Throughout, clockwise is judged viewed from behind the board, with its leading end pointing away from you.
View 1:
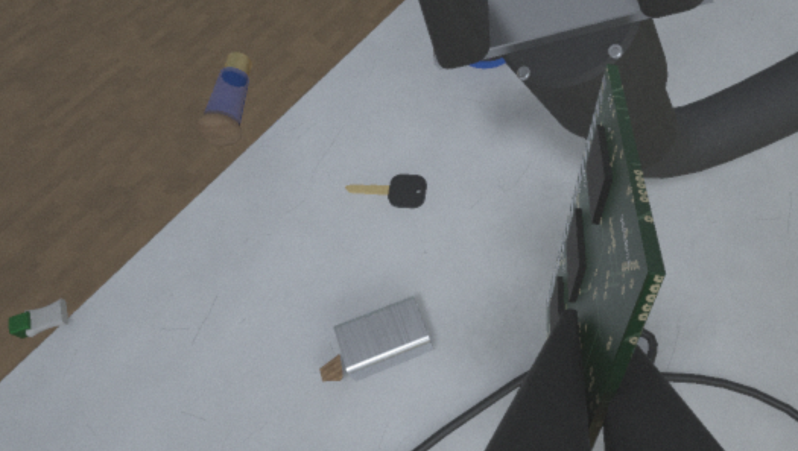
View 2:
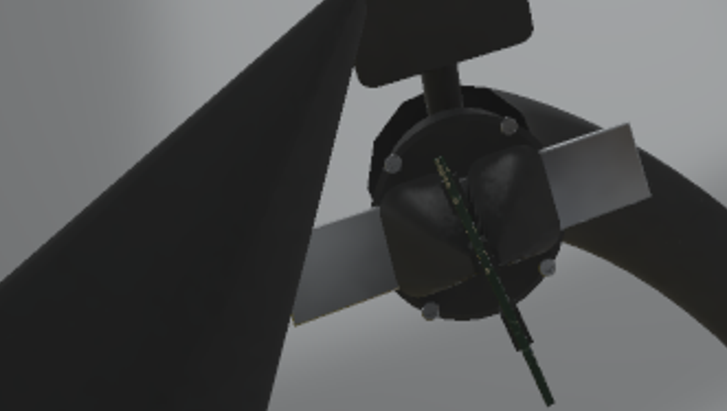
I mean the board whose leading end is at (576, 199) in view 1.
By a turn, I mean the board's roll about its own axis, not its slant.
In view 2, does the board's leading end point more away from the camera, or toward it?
toward
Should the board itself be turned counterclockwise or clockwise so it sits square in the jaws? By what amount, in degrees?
counterclockwise, 10°
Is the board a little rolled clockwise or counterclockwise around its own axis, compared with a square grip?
clockwise
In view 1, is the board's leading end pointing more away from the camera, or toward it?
away
